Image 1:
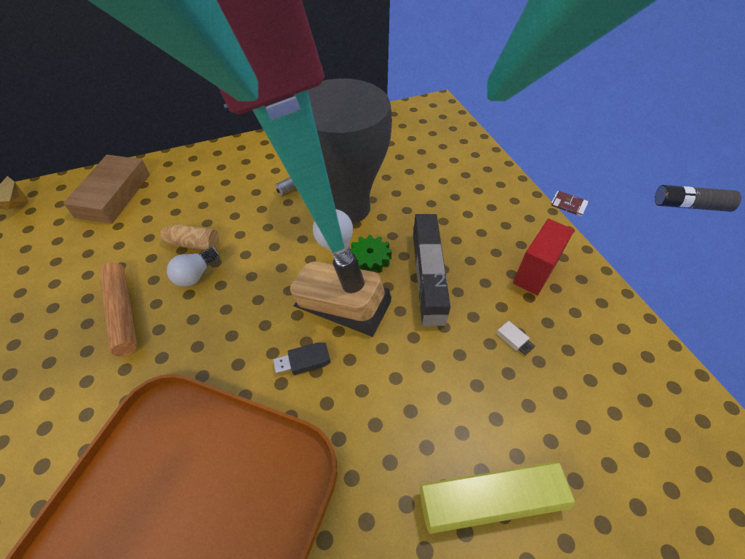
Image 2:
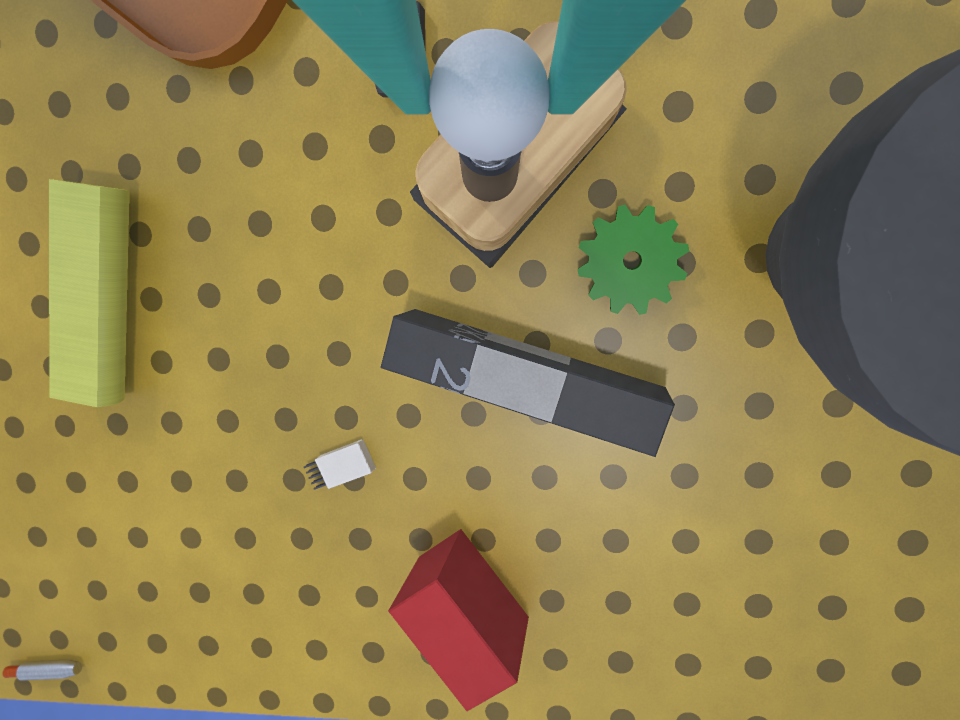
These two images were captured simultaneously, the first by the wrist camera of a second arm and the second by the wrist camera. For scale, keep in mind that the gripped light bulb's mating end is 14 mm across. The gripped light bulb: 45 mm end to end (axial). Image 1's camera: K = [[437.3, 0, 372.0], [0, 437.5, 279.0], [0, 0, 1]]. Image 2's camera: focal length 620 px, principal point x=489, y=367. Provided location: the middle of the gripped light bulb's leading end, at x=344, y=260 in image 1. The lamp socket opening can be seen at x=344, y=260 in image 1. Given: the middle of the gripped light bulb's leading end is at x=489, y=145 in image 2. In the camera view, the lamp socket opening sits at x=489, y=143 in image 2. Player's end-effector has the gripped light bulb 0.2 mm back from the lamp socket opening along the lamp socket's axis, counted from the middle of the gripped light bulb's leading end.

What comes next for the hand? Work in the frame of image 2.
It's lined up and straight, so push it straight in.
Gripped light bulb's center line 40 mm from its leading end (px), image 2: x=489, y=79
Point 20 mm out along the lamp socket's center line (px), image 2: x=489, y=115
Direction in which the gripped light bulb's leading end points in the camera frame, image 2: [0.00, 0.00, 1.00]
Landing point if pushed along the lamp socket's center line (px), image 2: x=489, y=145
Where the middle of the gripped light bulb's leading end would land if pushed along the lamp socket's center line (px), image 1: x=344, y=260
